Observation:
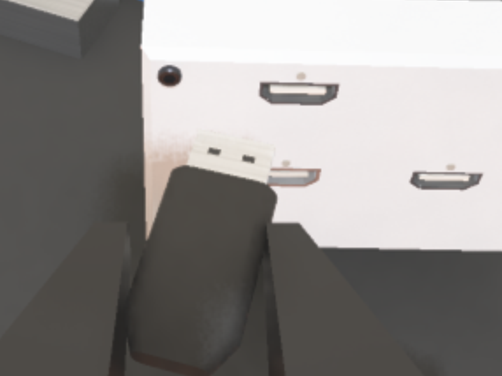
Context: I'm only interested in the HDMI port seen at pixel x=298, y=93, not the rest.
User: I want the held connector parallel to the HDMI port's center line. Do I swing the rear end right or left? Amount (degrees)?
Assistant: right, 16°

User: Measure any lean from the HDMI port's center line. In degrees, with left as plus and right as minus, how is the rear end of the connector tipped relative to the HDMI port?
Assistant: +16°

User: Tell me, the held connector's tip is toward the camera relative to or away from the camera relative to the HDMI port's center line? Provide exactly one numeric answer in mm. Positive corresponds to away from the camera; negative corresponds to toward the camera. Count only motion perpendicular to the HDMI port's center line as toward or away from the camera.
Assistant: -9

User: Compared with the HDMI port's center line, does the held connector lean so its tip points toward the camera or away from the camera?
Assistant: toward

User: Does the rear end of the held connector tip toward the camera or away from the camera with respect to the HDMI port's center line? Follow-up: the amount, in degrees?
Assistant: away, 4°
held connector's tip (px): [236, 143]
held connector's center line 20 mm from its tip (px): [208, 238]
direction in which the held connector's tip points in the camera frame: [0.27, -0.79, 0.56]
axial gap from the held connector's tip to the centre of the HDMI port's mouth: 20 mm
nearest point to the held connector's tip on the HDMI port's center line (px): [306, 170]
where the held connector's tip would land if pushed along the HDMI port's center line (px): [234, 65]
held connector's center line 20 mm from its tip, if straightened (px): [240, 236]
